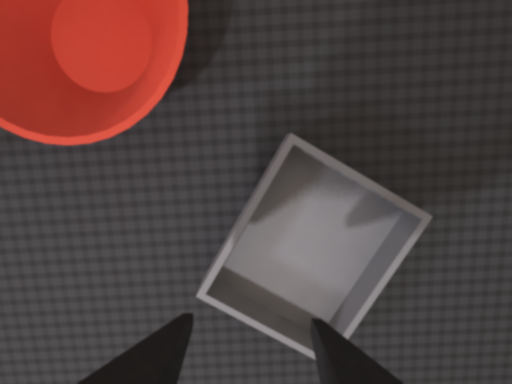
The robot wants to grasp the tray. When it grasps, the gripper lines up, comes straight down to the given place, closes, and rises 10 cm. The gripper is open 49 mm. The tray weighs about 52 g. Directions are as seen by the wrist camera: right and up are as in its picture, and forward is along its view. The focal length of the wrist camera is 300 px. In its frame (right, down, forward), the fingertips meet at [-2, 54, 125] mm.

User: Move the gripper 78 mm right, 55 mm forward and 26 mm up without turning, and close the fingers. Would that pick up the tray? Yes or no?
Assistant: Yes

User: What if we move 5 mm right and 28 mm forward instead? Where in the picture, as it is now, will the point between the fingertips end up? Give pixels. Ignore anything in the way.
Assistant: [261, 298]

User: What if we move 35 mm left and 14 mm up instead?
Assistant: [167, 288]

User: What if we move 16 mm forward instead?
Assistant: [252, 307]

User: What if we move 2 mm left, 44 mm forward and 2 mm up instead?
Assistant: [248, 284]
